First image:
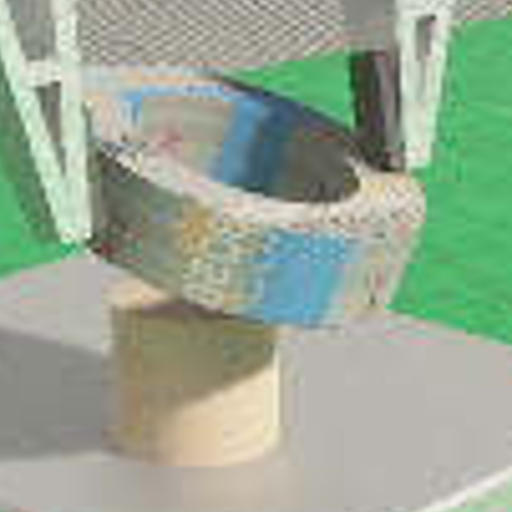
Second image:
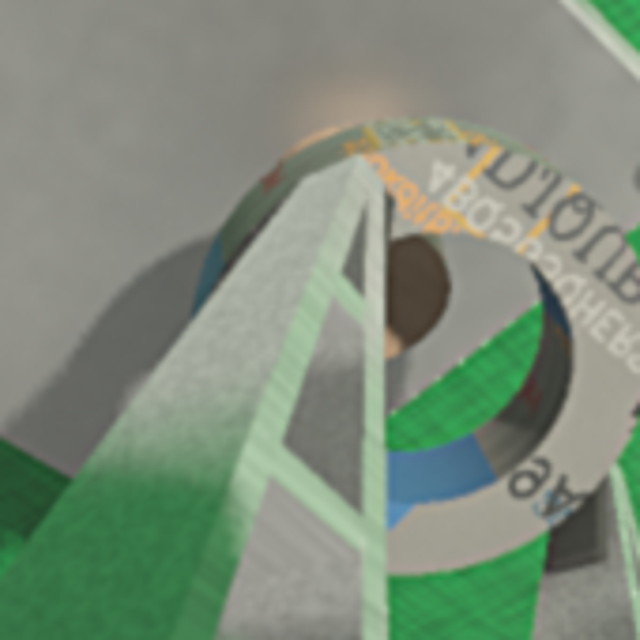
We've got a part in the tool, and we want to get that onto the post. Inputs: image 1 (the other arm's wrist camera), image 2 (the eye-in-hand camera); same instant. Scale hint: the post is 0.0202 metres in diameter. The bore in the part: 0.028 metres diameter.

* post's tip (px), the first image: [193, 294]
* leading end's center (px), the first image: [215, 231]
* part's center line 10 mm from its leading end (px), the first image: [242, 155]
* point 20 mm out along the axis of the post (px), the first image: [190, 133]
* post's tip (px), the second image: [358, 294]
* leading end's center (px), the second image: [409, 330]
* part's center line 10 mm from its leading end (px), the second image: [429, 369]
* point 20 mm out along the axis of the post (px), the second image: [371, 425]
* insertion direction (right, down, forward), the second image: [-0.12, -0.59, 0.80]
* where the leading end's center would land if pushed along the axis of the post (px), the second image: [401, 272]
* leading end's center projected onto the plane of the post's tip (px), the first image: [216, 306]

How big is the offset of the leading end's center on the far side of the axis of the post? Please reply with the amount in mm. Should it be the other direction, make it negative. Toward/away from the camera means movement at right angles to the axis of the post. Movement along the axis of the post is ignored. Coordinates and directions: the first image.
-5

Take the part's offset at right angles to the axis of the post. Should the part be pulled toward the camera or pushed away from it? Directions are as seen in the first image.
pushed

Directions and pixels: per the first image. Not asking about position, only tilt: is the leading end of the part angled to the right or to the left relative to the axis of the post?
left

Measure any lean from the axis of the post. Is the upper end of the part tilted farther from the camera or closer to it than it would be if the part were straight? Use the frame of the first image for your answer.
closer

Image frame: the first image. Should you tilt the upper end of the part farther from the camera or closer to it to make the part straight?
farther
